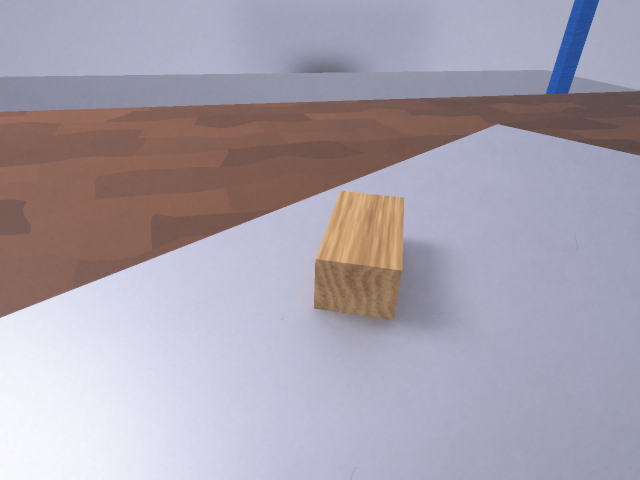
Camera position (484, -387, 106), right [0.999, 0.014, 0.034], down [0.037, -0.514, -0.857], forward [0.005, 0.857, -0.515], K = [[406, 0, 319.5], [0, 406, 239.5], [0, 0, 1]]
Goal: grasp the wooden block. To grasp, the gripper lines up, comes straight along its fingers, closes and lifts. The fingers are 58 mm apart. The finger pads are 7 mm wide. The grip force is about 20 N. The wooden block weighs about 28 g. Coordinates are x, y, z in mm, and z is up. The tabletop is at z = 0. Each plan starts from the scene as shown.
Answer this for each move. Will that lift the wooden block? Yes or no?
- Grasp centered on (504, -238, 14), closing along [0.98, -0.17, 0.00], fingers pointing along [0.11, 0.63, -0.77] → Yes
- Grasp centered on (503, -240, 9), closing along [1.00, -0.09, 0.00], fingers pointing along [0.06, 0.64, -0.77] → Yes
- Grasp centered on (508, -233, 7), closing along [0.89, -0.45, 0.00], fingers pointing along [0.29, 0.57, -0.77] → Yes
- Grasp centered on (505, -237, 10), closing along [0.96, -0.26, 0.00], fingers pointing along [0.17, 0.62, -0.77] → Yes
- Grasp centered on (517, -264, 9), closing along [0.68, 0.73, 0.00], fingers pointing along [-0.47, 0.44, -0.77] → No
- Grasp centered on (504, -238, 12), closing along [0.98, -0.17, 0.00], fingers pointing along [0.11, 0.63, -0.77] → Yes
